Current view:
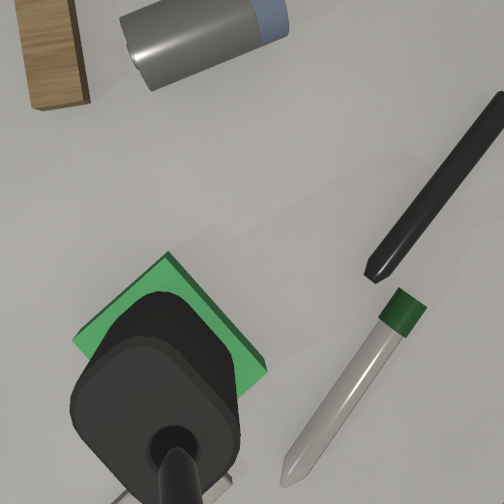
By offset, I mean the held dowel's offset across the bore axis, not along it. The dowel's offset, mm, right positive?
0.8 mm
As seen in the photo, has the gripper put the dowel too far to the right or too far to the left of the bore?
It has put it too far to the right.
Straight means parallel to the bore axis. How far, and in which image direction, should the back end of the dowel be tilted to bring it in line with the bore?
9° to the left
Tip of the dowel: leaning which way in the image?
Left
